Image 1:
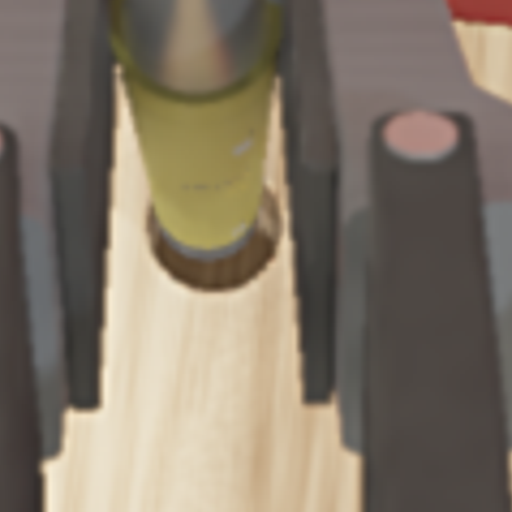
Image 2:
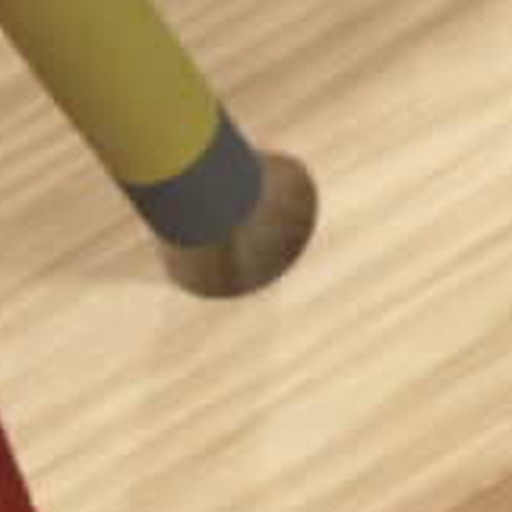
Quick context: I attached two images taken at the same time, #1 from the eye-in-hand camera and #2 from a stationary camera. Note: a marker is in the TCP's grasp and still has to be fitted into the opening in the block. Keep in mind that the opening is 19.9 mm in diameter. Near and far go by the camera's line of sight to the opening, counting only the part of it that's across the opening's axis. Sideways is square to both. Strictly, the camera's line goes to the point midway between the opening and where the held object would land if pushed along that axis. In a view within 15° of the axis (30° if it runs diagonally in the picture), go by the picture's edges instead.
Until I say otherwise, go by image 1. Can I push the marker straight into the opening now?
Yes. It's lined up and straight, so slide it straight in.
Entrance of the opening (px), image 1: (214, 224)
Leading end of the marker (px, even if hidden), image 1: (207, 209)
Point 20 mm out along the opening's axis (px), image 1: (213, 204)
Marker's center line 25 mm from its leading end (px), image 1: (205, 182)
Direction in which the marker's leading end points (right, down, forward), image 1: [0.00, 0.23, 0.97]
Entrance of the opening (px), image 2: (235, 221)
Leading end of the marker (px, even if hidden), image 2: (206, 196)
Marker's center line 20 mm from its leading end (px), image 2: (135, 97)
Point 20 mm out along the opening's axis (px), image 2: (168, 124)
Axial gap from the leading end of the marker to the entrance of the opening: 7.5 mm
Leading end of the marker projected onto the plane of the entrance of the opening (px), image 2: (231, 231)
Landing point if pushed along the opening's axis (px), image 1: (208, 216)
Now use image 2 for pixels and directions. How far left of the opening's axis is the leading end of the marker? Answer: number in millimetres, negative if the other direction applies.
1.1
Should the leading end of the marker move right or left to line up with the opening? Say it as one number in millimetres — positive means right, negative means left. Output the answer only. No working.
1.1
